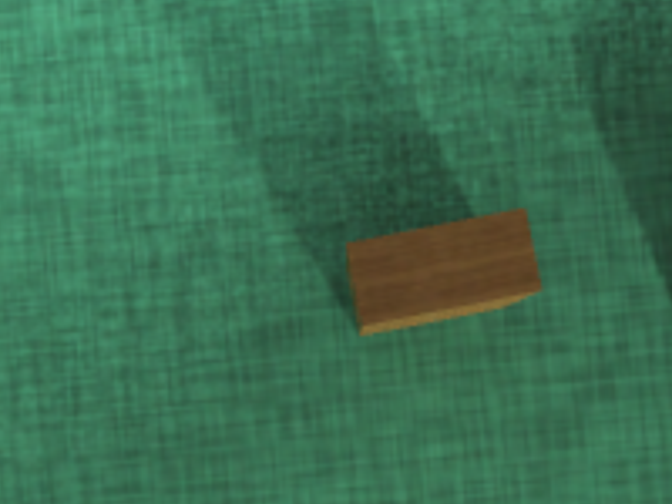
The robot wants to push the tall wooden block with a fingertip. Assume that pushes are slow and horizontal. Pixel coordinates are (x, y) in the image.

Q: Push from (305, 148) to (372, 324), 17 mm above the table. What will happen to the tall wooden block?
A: It slides, and turns counterclockwise by about 40° (seen from above).
